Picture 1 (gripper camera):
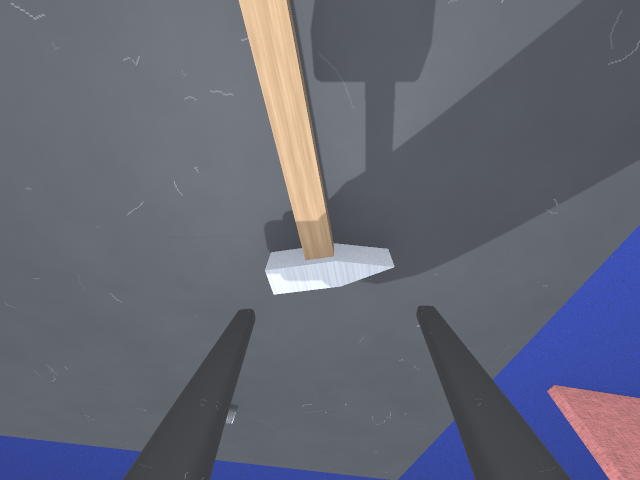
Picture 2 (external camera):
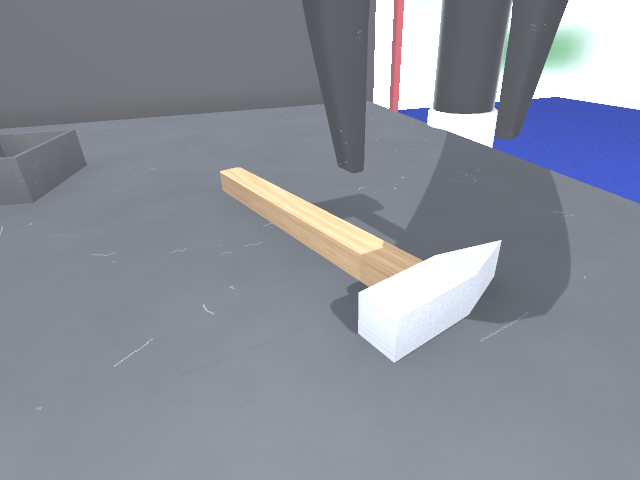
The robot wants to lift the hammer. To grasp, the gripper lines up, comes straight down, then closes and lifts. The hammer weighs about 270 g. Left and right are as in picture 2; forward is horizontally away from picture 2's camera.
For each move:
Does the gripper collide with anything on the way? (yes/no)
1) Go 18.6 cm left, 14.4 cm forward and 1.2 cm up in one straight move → no
